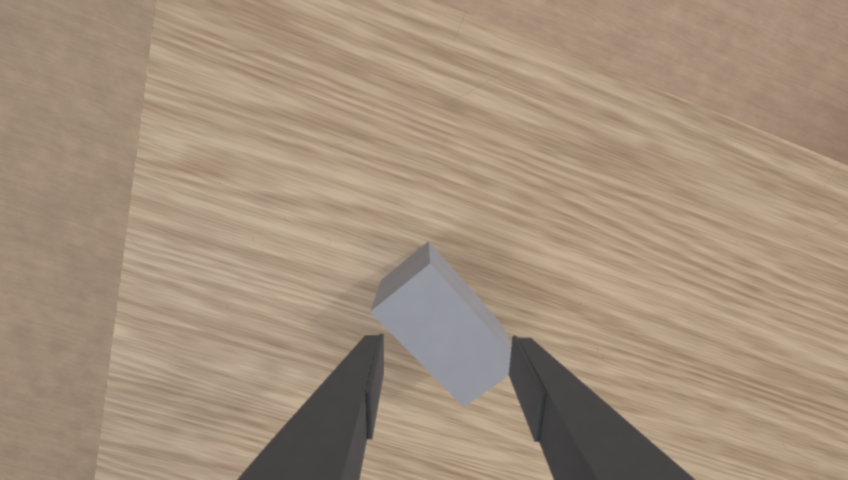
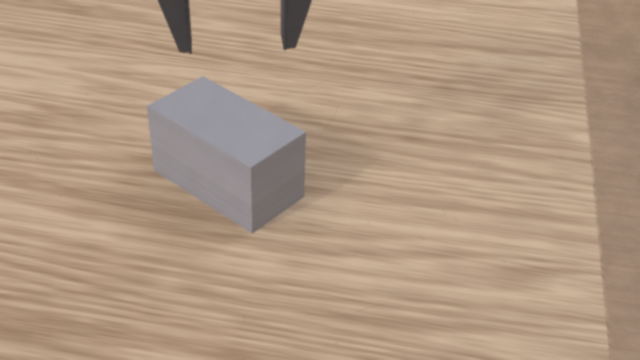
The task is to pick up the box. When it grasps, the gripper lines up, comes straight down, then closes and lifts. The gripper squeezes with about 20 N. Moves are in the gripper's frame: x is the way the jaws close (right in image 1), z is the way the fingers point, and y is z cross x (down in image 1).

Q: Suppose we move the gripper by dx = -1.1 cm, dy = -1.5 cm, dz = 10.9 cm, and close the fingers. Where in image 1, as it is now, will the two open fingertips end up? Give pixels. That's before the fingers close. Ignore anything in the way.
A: (386, 236) and (453, 237)

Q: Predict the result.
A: A finger catches its edge, and pushes it aside.
